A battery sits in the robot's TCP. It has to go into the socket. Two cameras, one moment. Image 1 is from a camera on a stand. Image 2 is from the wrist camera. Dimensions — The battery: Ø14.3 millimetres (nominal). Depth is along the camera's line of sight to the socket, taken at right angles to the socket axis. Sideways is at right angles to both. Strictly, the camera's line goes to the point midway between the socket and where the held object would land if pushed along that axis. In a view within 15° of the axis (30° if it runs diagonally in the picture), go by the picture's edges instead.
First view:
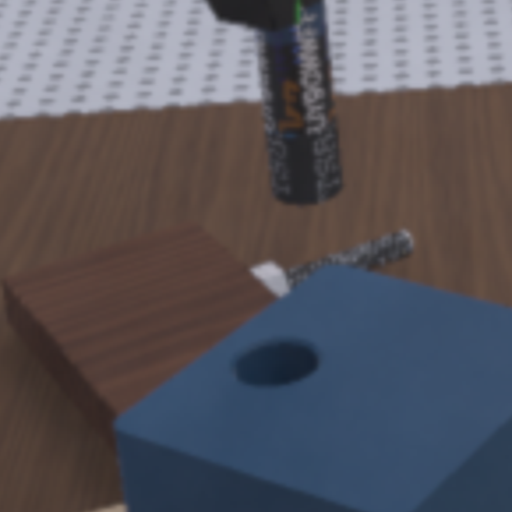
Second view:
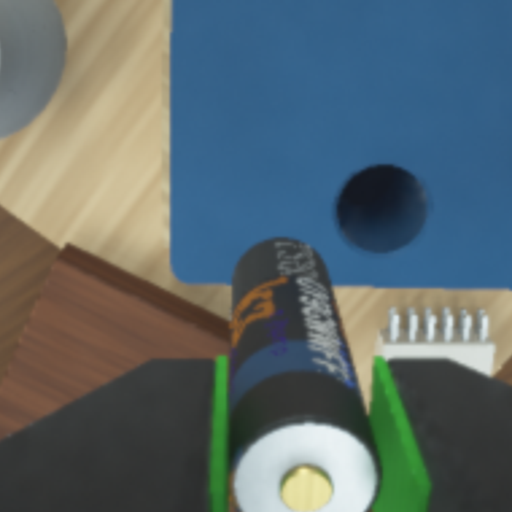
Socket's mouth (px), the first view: [276, 361]
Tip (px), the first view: [308, 191]
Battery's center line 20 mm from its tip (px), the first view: [298, 98]
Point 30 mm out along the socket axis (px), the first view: [262, 223]
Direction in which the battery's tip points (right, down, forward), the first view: [0.06, 0.95, 0.30]
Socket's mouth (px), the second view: [383, 210]
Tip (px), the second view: [280, 282]
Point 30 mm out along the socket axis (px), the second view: [417, 266]
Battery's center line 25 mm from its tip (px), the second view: [290, 360]
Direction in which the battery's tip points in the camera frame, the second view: [-0.03, -0.38, 0.92]
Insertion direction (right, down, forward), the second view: [-0.03, -0.37, 0.93]
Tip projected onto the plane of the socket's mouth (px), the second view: [273, 228]
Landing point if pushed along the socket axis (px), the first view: [319, 311]
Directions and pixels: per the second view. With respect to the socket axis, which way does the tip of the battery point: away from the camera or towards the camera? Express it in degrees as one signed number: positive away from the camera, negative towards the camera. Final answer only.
-1
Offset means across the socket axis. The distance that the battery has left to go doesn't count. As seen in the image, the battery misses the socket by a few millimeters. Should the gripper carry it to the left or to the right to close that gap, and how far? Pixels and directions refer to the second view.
To the right, 19.5 mm
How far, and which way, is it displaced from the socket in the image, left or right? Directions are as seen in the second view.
19.5 mm left
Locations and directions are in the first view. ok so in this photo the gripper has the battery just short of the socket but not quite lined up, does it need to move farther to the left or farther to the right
farther to the left
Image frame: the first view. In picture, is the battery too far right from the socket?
Yes
